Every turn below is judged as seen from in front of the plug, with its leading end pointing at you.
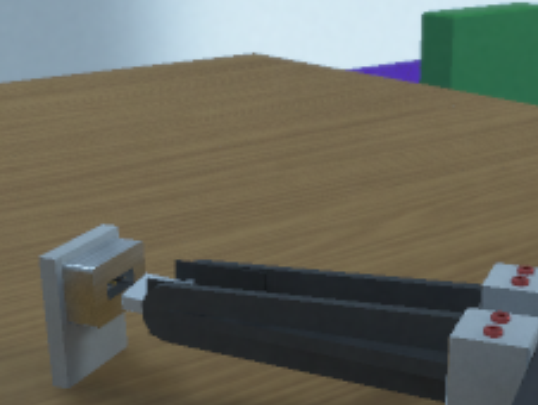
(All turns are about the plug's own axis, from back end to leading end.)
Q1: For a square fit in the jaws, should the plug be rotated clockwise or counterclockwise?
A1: counterclockwise

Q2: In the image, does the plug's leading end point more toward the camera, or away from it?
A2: away
